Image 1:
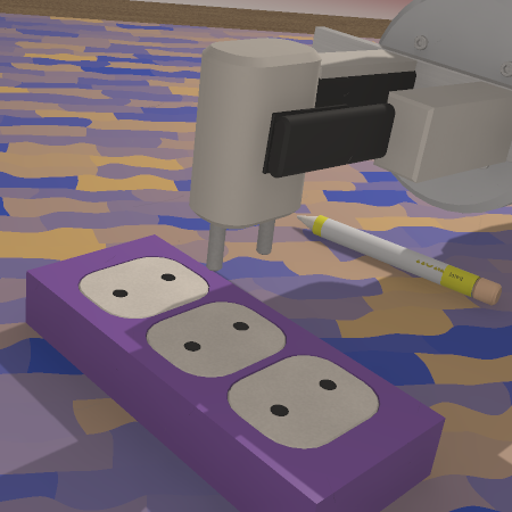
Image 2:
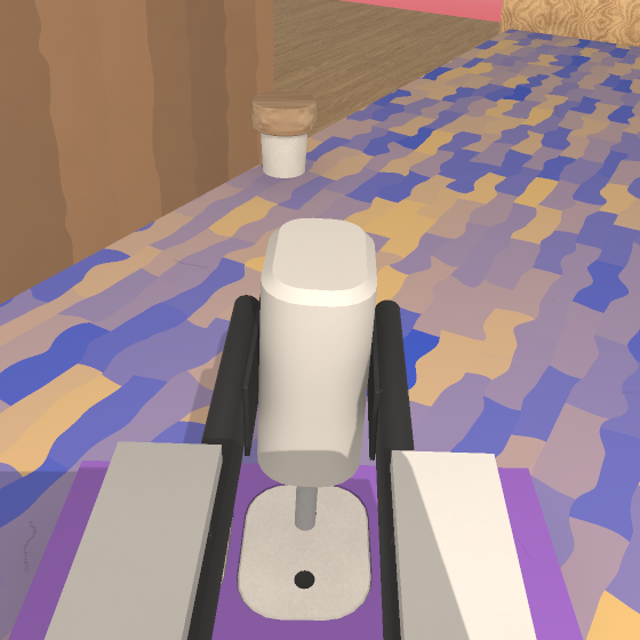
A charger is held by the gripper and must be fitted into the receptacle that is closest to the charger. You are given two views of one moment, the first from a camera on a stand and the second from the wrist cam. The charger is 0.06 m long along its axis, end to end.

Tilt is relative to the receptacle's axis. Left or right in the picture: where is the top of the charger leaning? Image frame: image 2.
Right
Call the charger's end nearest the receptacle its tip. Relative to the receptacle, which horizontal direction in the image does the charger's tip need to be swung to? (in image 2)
Right
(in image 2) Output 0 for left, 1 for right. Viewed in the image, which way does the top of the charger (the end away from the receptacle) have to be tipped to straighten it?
0
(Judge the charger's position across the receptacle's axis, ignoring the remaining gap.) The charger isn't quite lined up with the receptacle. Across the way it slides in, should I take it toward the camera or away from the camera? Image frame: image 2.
away
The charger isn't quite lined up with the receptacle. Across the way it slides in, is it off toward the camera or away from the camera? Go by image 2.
toward
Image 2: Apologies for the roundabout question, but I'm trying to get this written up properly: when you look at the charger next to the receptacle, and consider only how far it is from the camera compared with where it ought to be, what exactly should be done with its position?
Move it farther from the camera
